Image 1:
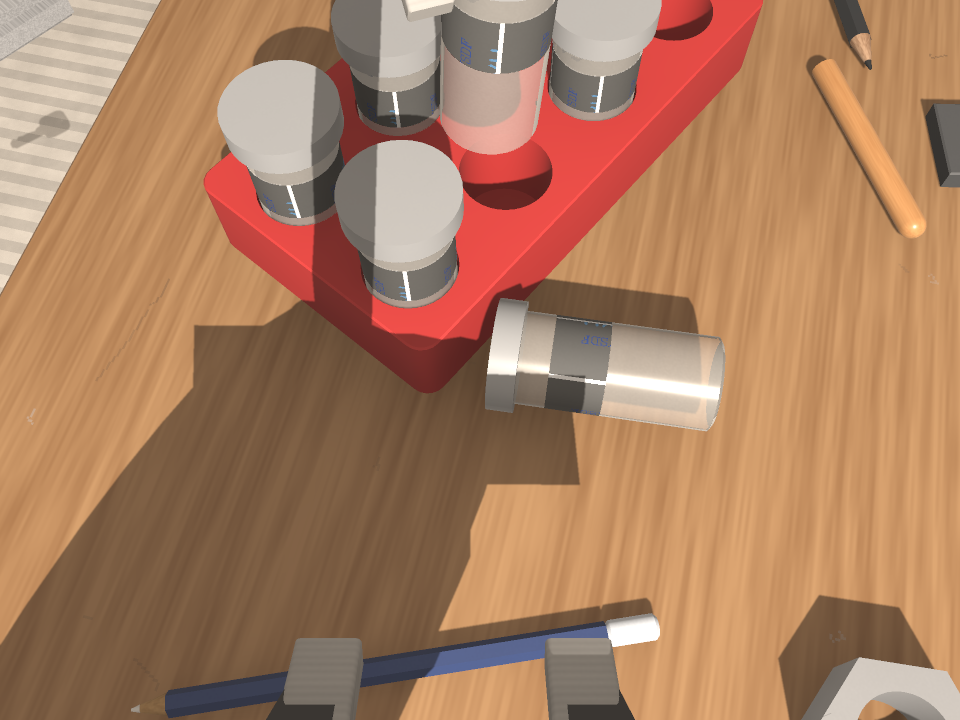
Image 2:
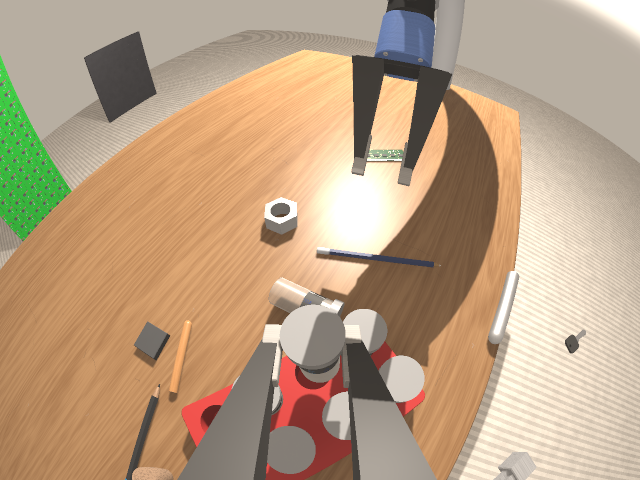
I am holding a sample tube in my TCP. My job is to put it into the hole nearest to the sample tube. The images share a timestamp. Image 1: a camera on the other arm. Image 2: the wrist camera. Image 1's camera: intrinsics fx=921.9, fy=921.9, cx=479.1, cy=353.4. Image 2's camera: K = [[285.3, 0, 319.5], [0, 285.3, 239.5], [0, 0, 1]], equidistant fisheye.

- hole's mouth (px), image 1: (505, 171)
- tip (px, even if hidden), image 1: (488, 116)
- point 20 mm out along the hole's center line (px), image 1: (506, 129)
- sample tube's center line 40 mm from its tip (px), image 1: (498, 11)
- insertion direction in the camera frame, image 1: [0.01, 0.44, 0.90]
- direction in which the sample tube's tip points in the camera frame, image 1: [-0.05, 0.44, 0.90]
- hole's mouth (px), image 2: (313, 372)
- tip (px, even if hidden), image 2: (320, 364)
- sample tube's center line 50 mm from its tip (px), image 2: (314, 344)
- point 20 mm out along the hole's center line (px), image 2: (312, 367)
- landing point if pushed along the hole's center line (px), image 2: (320, 371)
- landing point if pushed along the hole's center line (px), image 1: (489, 177)
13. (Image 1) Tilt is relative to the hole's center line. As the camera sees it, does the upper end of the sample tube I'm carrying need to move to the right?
No
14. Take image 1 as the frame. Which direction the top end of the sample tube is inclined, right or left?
It is inclined to the right.
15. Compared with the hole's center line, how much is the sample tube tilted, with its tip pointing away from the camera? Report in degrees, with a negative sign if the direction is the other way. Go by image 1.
0
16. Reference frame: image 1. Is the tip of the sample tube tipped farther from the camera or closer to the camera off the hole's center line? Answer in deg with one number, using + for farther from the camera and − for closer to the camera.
0
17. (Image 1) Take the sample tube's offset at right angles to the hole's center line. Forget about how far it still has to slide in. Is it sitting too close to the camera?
Yes
